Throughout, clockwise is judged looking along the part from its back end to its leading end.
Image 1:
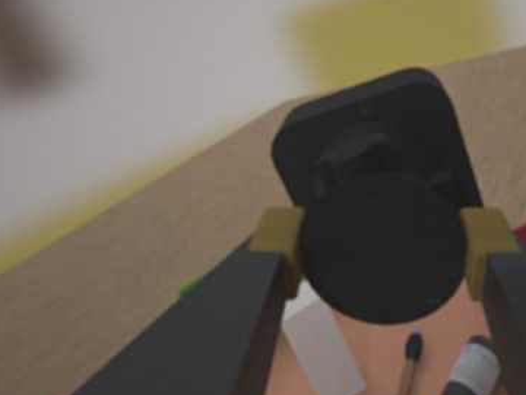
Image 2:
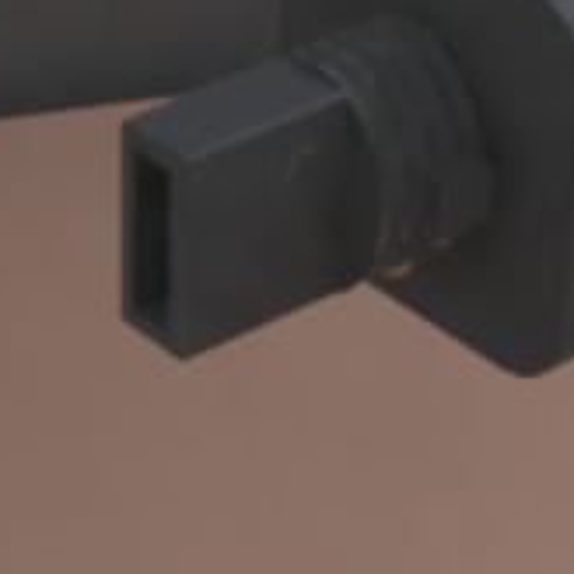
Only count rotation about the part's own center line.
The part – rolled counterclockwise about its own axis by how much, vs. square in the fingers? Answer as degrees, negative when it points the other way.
+19.5
